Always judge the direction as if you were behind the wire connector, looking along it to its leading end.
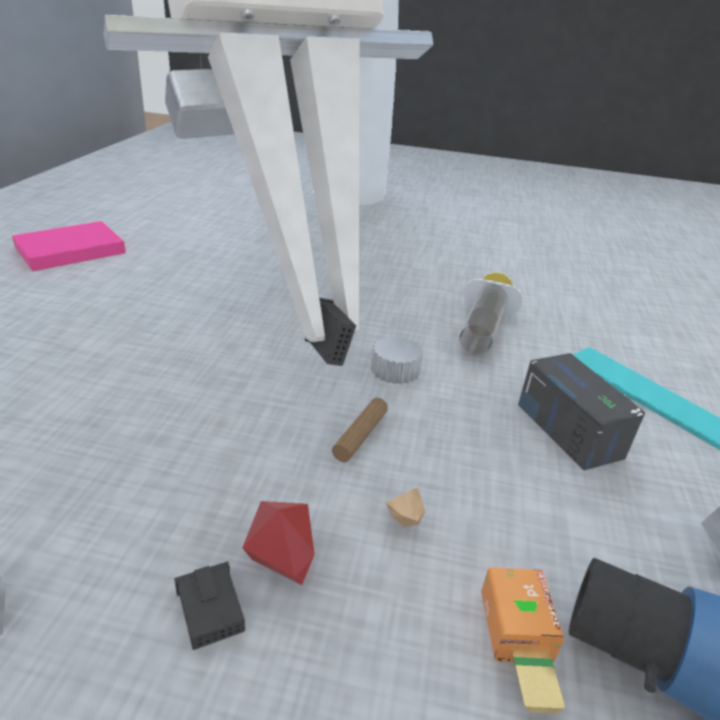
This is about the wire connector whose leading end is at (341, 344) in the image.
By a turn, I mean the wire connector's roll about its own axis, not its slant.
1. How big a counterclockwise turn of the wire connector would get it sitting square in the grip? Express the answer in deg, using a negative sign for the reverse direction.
-17
